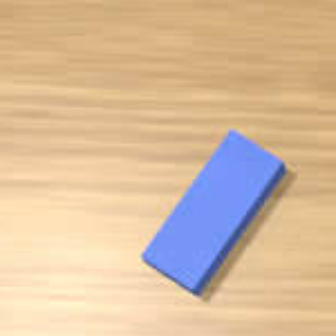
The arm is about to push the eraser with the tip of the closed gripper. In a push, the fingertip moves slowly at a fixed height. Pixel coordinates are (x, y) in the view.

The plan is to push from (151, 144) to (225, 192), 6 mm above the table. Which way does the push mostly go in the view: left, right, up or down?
right

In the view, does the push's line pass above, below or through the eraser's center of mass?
Above it

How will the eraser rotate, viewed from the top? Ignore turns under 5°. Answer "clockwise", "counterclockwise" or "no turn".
clockwise
